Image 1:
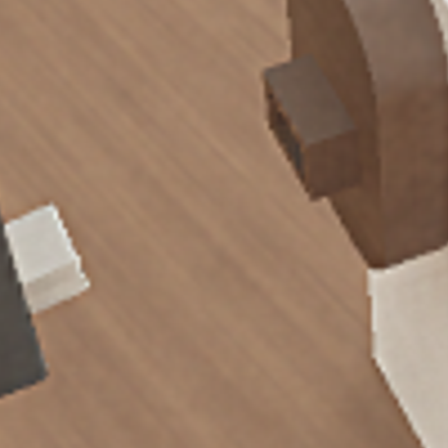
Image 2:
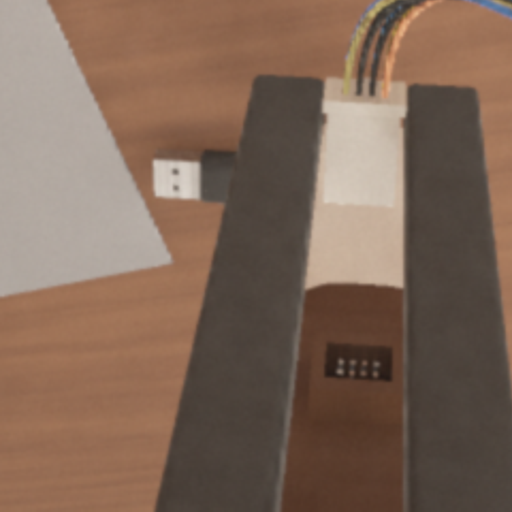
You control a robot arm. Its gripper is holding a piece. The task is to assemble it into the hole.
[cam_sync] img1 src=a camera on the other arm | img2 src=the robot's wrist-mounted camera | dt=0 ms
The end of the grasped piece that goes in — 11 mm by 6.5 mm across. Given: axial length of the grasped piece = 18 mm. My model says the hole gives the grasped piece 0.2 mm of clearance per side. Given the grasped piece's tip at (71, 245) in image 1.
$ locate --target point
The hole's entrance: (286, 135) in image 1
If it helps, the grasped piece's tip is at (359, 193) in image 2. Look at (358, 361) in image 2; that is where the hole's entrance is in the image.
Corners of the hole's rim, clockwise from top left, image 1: (269, 91), (300, 146), (304, 180), (273, 126)
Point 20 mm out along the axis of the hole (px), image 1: (148, 184)
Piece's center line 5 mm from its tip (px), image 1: (37, 260)
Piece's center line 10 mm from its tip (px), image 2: (362, 138)
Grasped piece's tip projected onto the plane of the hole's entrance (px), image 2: (350, 338)
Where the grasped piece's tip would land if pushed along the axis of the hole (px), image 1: (293, 165)
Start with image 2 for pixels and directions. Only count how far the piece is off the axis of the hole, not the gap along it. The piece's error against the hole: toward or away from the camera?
Away
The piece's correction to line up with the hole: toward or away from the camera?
Toward
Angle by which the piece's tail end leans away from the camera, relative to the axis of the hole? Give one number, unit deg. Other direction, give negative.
7
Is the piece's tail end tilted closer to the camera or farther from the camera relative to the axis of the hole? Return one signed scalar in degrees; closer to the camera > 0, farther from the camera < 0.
-7
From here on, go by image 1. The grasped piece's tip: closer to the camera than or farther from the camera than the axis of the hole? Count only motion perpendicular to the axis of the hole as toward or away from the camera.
Farther
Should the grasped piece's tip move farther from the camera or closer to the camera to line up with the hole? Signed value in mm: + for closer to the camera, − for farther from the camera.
2
